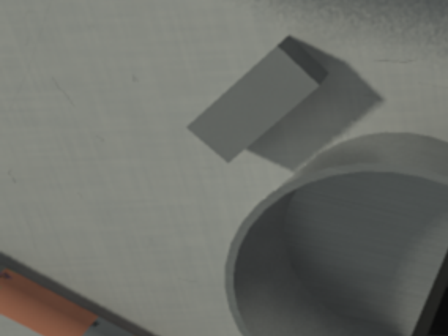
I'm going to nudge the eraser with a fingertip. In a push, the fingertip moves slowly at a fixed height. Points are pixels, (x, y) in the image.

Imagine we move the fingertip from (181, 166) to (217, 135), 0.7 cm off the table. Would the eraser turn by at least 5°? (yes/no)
no
